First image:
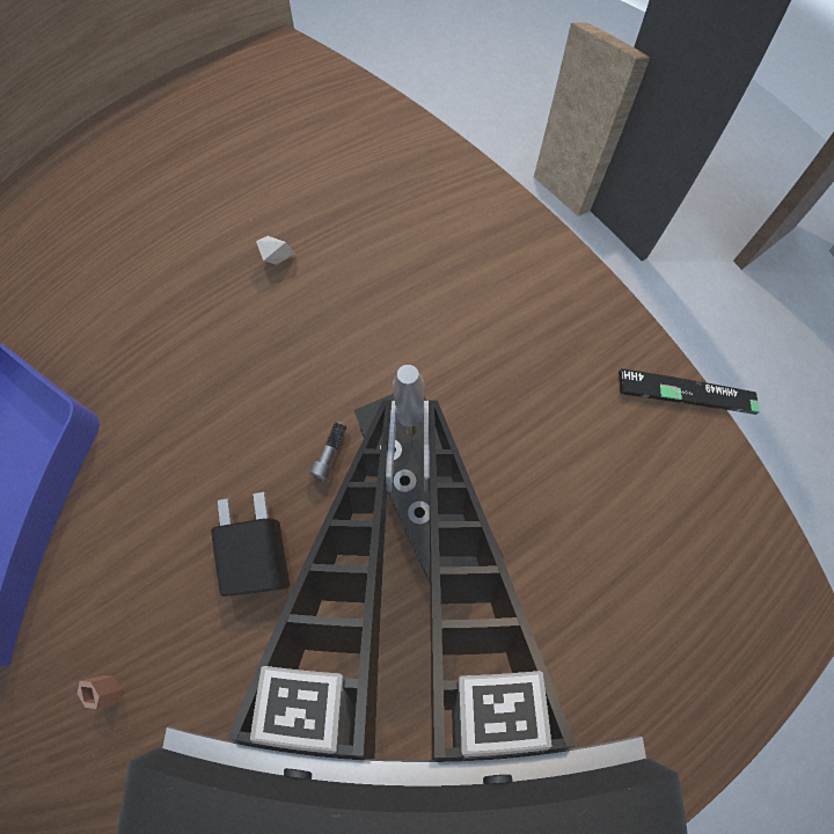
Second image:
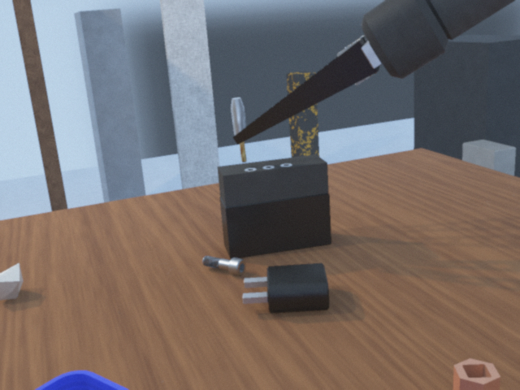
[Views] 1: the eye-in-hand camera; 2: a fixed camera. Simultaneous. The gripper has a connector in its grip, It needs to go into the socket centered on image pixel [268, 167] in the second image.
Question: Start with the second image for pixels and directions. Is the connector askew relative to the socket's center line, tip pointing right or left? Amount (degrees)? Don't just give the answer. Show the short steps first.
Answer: Tip at [244, 162]
30 mm back along its center line: [239, 123]
If it were straight, that would be at [241, 123]
The difference has a component of 1.7 px left
At about 1.33 px/mm, that's 1.7 / 1.33 = 1.3 mm
Its rear end leans asin(1.3 / 30) = 2° that way, so its tip points right
Final answer: 2° right
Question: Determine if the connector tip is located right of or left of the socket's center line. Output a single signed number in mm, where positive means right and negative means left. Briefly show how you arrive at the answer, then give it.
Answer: Tip at [244, 162], socket at [268, 167]
Gap along the axis ≈ 3.9 mm
Pushed straight in, it lands at [244, 166]
Its miss has a component of 23.7 px left
Scale that way ≈ 1.31 px/mm
Offset = 23.7 / 1.31 = 18.1 mm
Final answer: -18.1
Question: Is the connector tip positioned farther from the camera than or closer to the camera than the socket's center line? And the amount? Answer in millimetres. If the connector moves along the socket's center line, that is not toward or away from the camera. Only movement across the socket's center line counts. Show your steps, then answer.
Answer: Tip at [244, 162], socket at [268, 167]
Gap along the axis ≈ 3.9 mm
Pushed straight in, it lands at [244, 166]
Its miss has a component of 2.3 px farther from the camera
Scale that way ≈ 0.33 px/mm
Offset = 2.3 / 0.33 = 7.0 mm
Final answer: 7.0 mm farther
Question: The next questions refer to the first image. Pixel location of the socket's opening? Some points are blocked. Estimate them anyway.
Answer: [404, 480]
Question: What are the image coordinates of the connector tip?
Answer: [411, 431]
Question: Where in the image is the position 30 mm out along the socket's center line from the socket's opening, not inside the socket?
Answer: [401, 462]
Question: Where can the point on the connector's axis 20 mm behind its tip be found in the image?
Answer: [410, 411]
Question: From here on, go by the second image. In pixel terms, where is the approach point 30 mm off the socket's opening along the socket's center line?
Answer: [265, 128]
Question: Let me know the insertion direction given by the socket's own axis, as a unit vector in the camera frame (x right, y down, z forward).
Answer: [0.08, 0.95, 0.30]
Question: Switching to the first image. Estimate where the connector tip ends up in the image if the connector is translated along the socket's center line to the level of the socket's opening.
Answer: [411, 434]
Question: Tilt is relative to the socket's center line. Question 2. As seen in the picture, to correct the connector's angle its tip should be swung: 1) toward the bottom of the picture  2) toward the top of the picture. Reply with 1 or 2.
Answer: 2
